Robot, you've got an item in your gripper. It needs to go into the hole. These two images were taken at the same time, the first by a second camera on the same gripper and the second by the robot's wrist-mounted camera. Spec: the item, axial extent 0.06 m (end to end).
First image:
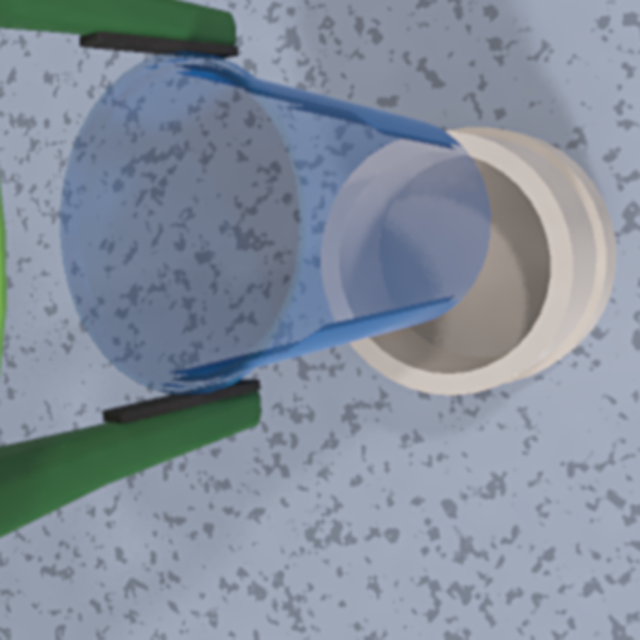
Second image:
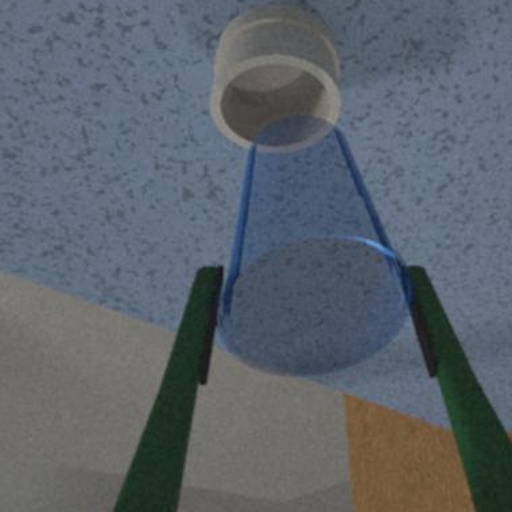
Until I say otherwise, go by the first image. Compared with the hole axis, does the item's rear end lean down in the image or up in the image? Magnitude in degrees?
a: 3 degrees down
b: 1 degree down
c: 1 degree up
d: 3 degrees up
d

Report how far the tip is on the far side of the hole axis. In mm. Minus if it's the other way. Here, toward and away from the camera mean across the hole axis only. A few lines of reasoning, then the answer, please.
The first image: tip at (399, 221), hole at (440, 262)
The second image: tip at (299, 159), hole at (276, 108)
Let g be the gap along the axis, d the offset away from the first image's camera, and s the offset downward in the first image
s ≈ -9.2 mm
In the first image it looks 5.8 mm out along the axis: 0.32 g + 0.94 d + 0.06 s = 5.8
In the second image it looks 18.9 mm out along the axis: 0.67 g - 0.74 d + 0.05 s = 18.9
Solving: g = 26.4 mm, d = -2.2 mm
Answer: -2.2

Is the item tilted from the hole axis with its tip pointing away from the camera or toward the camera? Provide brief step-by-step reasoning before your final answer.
Tip at (399, 221)
50 mm back along its center line: (216, 222)
If it were straight, that would be at (276, 232)
The difference has a component of 61.5 px away from the camera
At about 6.01 px/mm, that's 61.5 / 6.01 = 10.2 mm
Its rear end leans asin(10.2 / 50) = 12° that way, so its tip points toward the camera
Answer: toward
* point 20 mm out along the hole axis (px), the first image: (407, 269)
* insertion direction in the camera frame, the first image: [0.42, 0.00, 0.91]
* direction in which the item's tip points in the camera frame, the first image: [0.61, 0.03, 0.80]
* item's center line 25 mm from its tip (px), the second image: (305, 208)
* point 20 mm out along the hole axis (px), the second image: (274, 143)
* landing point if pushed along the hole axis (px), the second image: (298, 111)
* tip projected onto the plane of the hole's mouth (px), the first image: (444, 217)

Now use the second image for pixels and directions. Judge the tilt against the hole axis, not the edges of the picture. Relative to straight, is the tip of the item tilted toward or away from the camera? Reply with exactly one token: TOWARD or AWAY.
AWAY

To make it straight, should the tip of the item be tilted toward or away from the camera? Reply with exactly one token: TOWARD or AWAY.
TOWARD
